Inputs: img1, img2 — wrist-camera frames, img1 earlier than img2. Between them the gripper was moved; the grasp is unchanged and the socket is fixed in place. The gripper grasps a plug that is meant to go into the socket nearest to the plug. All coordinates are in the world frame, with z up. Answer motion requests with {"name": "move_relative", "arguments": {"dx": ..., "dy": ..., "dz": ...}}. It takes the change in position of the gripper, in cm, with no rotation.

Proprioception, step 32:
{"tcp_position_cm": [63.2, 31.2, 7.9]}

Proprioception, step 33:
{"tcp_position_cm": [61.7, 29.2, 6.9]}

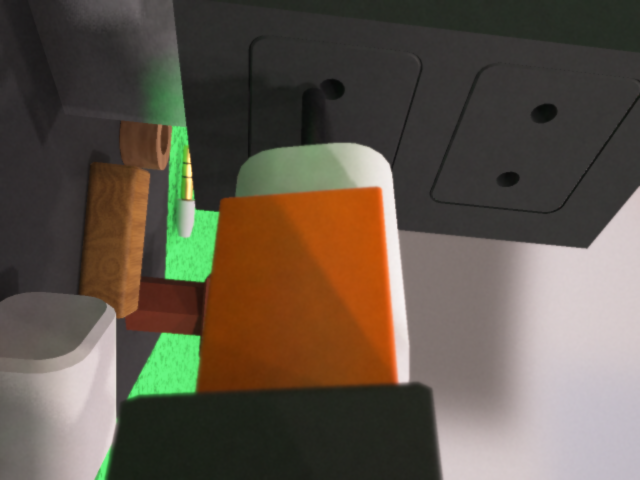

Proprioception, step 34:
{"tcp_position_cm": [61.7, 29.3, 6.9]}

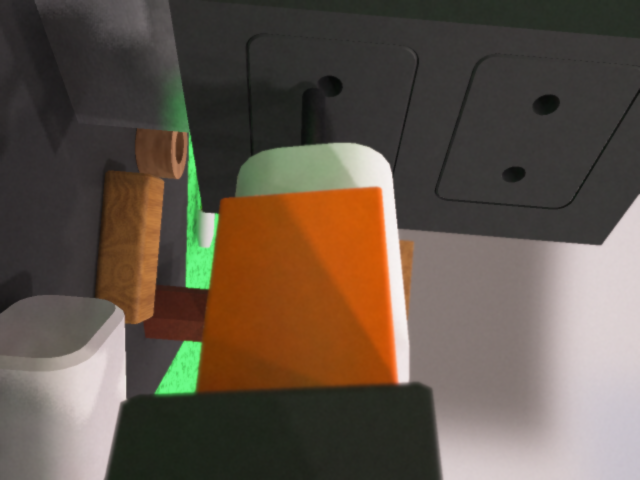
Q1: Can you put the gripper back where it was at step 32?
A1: {"name": "move_relative", "arguments": {"dx": 1.5, "dy": 1.9, "dz": 1.0}}

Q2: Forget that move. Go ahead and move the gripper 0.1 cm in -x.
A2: {"name": "move_relative", "arguments": {"dx": -0.1, "dy": 0.0, "dz": 0.0}}
